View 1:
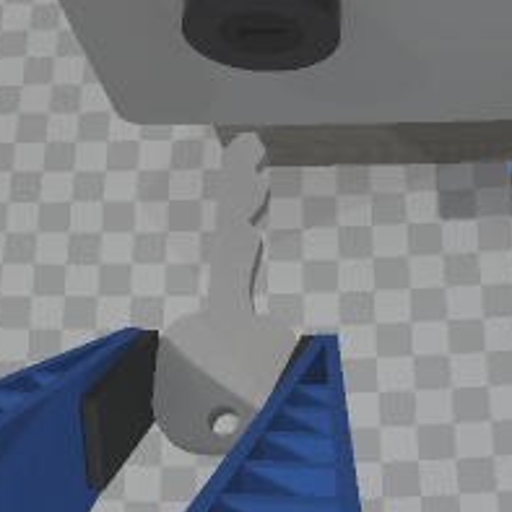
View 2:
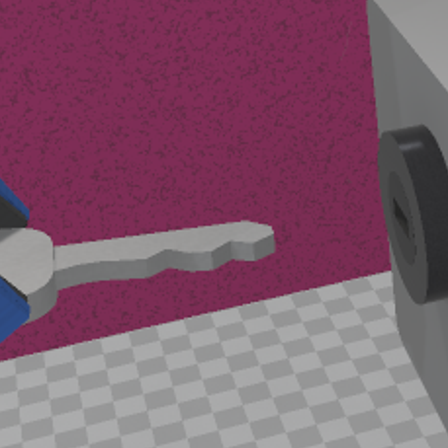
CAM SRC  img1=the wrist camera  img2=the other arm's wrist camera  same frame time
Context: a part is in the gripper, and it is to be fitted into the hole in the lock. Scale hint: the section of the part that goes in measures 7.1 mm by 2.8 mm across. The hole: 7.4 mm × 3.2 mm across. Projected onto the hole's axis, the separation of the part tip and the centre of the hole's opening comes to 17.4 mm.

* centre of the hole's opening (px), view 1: (260, 33)
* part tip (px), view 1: (250, 137)
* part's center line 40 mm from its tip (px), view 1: (227, 404)
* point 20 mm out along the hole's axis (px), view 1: (253, 155)
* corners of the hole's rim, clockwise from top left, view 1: (234, 28), (283, 27), (286, 38), (238, 39)
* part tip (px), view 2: (273, 239)
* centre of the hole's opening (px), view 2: (401, 218)
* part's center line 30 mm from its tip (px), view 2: (36, 272)
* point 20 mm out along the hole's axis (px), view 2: (254, 248)
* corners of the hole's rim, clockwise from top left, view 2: (393, 195), (408, 220), (409, 241), (395, 215)
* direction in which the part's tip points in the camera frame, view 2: [0.96, -0.13, 0.26]
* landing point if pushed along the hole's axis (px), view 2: (400, 213)
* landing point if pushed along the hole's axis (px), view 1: (257, 31)
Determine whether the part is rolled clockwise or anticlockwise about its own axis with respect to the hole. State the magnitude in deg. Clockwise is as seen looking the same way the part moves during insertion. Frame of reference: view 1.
0 degrees
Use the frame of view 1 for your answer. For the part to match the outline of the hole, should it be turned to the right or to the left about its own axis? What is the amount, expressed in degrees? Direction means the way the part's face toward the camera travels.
0 degrees
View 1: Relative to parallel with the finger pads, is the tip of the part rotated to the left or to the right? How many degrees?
0 degrees
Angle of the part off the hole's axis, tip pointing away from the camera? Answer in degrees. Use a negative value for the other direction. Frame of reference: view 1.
3
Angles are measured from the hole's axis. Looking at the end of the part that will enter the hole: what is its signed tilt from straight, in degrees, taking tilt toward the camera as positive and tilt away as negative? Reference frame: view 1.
-3°
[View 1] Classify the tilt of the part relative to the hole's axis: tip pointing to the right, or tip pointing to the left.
right
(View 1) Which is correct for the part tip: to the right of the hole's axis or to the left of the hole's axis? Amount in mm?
left, 0.6 mm
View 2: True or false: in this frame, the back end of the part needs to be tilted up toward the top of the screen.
False
